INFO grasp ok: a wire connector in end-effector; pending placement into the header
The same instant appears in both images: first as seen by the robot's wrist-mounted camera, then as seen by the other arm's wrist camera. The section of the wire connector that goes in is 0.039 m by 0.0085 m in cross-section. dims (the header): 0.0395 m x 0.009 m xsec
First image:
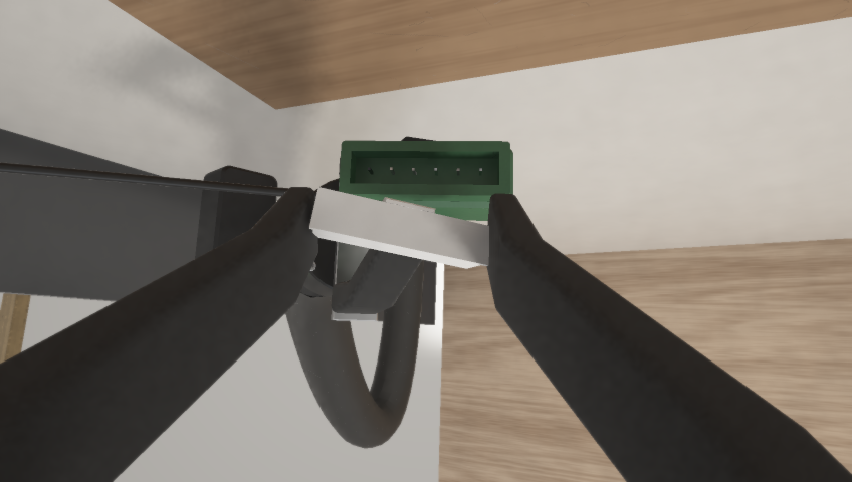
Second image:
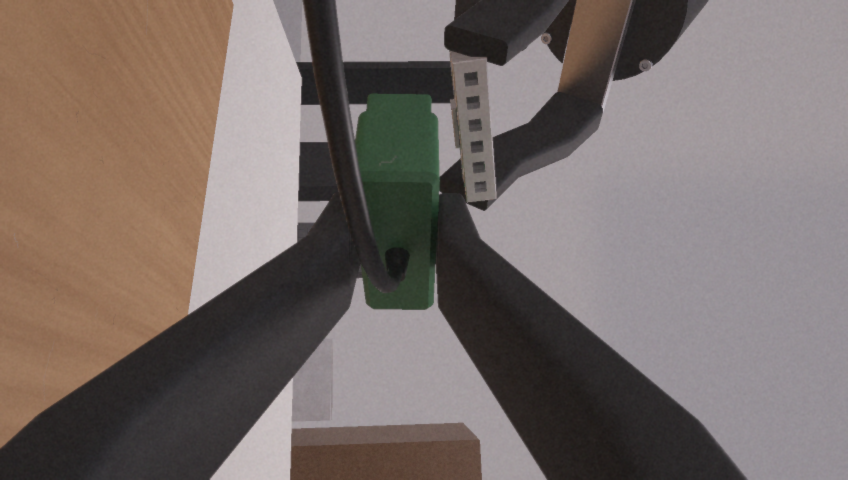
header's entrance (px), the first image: x=424, y=167
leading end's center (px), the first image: x=395, y=236
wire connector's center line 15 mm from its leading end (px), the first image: x=405, y=227
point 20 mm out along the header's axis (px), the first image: x=416, y=142
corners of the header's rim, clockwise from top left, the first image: x=351, y=150, x=499, y=151, x=499, y=184, x=349, y=183
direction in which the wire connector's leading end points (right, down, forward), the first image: [-0.21, 0.13, 0.97]
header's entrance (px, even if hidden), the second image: x=401, y=168
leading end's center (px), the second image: x=476, y=136
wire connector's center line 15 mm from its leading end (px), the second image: x=471, y=116
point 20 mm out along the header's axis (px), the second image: x=403, y=121
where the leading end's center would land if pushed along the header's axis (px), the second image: x=477, y=150
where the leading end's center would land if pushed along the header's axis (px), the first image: x=398, y=240
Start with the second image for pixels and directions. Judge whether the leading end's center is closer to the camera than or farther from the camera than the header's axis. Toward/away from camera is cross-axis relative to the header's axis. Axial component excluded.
closer
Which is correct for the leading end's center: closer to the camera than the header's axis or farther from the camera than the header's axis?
closer
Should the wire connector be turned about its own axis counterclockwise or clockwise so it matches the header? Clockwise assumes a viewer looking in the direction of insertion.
counterclockwise
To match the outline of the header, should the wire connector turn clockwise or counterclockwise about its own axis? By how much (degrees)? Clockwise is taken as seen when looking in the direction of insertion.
counterclockwise, 8.7°
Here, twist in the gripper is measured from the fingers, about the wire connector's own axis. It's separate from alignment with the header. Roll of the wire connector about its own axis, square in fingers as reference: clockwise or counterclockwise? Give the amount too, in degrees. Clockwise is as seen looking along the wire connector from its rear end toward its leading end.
clockwise, 8.7°
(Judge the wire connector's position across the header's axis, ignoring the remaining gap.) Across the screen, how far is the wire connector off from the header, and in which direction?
19.9 mm to the right
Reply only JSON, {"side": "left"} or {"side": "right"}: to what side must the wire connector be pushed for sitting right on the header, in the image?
{"side": "left"}
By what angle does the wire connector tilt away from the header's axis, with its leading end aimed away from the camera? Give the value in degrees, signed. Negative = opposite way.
-16.9
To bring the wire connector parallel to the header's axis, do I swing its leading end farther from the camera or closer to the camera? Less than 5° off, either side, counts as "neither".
farther
